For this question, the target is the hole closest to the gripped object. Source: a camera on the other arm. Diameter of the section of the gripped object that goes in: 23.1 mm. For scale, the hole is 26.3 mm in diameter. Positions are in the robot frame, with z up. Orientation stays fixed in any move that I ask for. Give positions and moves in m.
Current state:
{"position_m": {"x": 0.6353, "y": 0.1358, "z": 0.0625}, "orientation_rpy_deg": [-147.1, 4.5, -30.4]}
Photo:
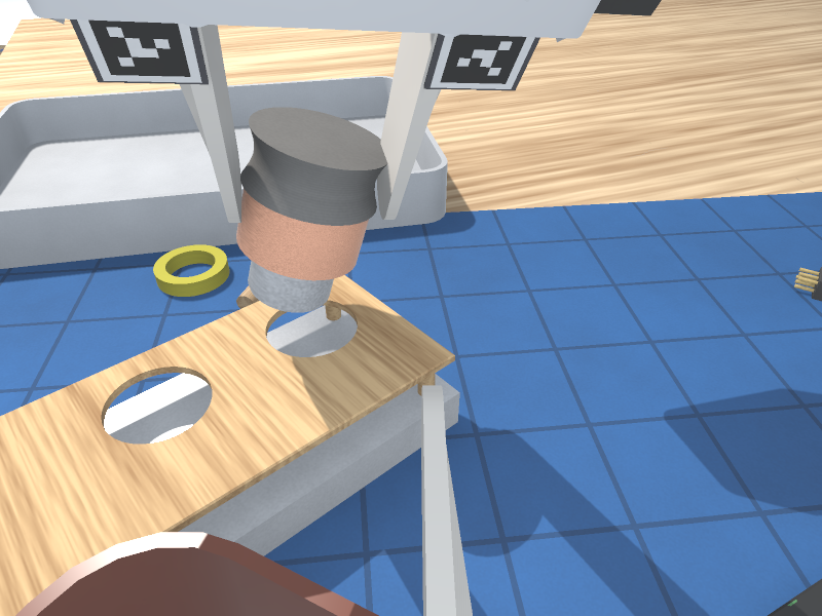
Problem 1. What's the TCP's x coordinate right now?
0.6353
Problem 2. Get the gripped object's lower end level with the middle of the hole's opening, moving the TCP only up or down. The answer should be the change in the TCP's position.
{"x": 0.0000, "y": 0.0000, "z": -0.0102}
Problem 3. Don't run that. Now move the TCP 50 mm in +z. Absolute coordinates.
{"x": 0.6353, "y": 0.1358, "z": 0.1125}
